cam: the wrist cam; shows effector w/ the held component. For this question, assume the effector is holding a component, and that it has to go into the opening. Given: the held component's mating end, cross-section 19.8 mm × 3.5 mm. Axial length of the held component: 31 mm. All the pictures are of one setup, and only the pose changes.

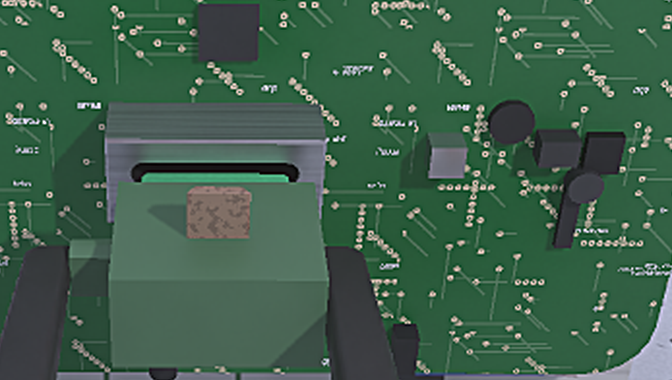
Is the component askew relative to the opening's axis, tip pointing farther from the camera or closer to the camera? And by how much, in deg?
0°

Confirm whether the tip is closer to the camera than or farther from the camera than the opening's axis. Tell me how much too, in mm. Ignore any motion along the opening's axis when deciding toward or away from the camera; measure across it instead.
0.0 mm

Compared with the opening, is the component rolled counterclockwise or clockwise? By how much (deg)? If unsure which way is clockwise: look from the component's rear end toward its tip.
0°
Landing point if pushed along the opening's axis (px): (215, 183)

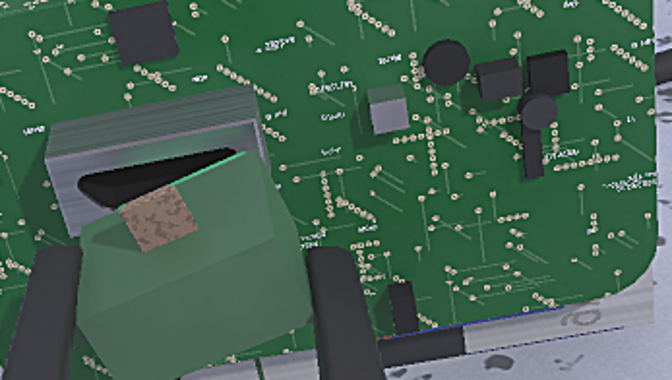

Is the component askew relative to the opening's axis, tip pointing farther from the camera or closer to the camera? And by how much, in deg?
Farther, 2°

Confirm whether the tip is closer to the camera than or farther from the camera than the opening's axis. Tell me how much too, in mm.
Closer, 1.0 mm

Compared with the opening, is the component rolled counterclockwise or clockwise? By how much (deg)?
Counterclockwise, 13°
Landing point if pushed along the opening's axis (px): (186, 176)

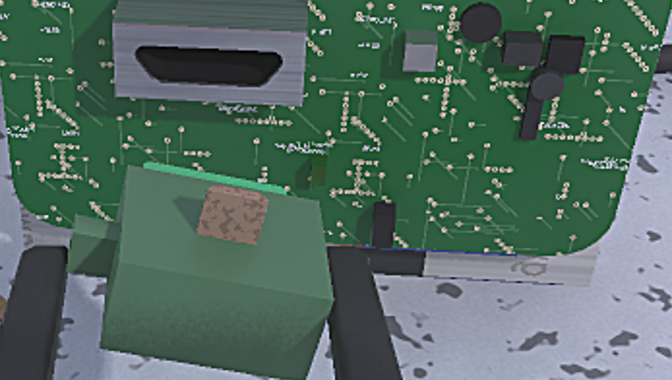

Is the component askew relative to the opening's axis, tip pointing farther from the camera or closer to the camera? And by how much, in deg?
Farther, 6°

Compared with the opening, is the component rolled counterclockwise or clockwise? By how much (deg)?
Clockwise, 12°
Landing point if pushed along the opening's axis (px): (228, 68)

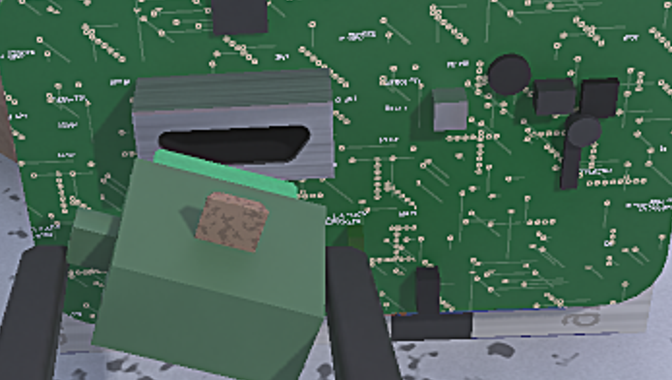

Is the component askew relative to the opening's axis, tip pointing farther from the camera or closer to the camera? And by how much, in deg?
Closer, 2°

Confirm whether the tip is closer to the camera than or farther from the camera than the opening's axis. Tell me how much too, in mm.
Closer, 6.5 mm

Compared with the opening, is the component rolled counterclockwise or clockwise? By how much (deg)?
Clockwise, 19°
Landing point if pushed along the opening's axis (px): (227, 108)

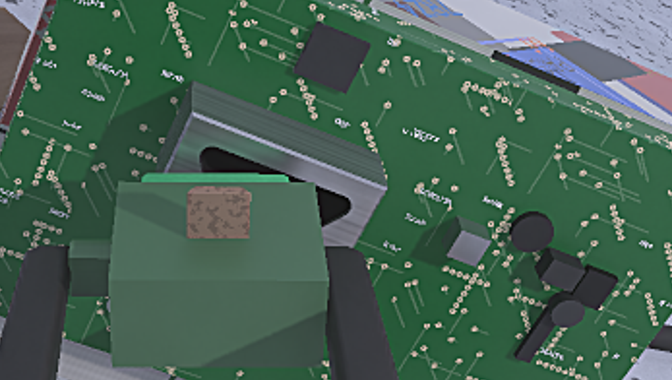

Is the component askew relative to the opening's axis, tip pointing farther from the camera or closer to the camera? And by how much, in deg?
Closer, 3°

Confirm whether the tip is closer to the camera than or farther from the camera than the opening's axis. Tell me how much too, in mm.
Closer, 3.0 mm

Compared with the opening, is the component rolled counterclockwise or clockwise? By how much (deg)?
Counterclockwise, 23°
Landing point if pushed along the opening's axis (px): (214, 175)

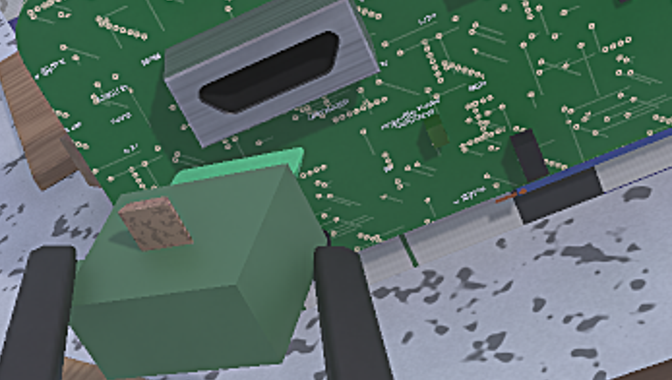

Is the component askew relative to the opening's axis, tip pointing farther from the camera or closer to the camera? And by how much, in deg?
Closer, 9°

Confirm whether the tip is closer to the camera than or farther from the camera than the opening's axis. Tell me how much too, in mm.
Farther, 0.8 mm

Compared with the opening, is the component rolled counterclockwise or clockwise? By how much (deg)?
Clockwise, 1°
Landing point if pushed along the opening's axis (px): (239, 84)

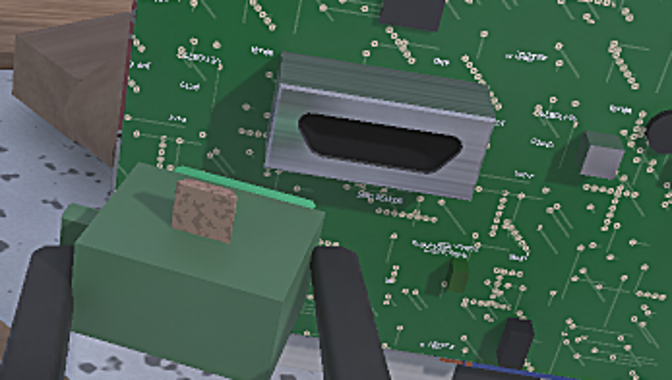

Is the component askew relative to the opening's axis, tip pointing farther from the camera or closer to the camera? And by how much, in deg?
Farther, 3°

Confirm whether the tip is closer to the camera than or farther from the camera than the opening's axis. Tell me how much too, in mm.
Farther, 3.6 mm

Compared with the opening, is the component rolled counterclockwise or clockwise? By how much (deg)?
Counterclockwise, 1°
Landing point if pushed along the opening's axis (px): (247, 167)
